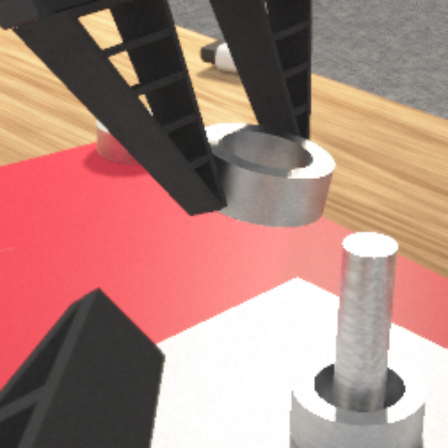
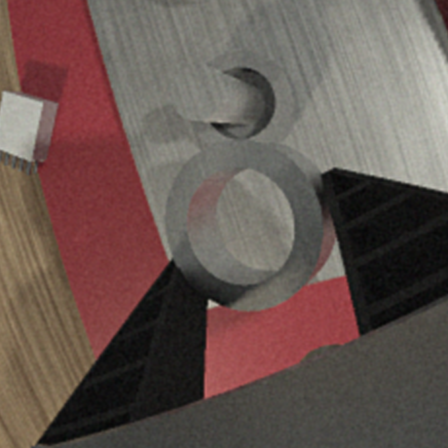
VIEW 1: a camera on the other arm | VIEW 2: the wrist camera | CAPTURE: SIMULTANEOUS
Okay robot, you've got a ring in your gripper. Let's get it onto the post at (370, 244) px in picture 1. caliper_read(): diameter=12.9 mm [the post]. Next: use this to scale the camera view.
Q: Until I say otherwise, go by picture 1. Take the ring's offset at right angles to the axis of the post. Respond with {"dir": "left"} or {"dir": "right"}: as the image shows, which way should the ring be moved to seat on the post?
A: {"dir": "right"}
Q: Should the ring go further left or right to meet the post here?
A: right
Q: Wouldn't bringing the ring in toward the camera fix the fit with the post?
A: Yes
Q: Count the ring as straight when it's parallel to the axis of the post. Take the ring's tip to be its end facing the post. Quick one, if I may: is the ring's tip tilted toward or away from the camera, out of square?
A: Toward
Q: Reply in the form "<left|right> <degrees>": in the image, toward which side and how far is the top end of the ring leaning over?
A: right 10
